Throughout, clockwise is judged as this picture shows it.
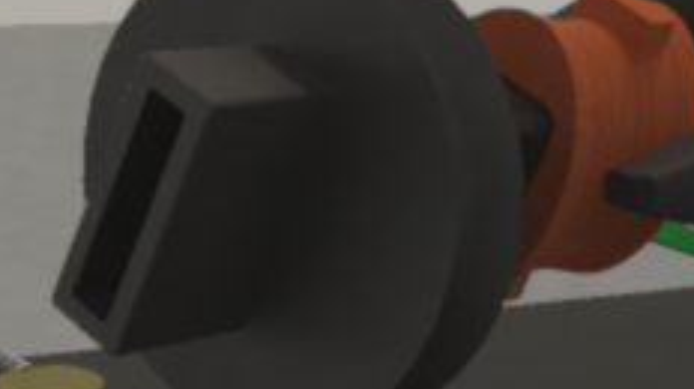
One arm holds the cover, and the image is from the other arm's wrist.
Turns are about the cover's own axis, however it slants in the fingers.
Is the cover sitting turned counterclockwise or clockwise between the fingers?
clockwise

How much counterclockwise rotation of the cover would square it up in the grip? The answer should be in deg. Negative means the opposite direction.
17
